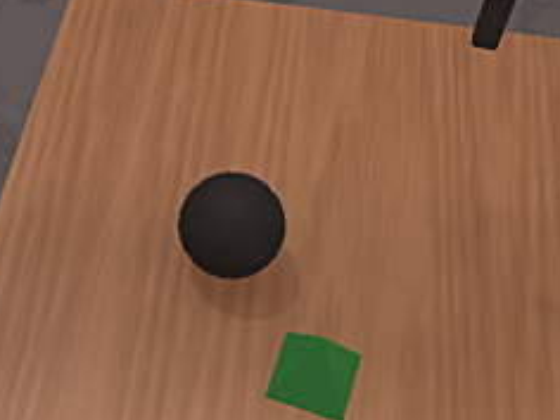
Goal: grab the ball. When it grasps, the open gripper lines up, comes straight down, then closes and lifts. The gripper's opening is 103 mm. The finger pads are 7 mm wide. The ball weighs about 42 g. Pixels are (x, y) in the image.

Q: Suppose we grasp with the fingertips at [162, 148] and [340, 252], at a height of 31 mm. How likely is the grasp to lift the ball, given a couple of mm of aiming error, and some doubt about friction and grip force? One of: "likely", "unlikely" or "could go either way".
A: could go either way
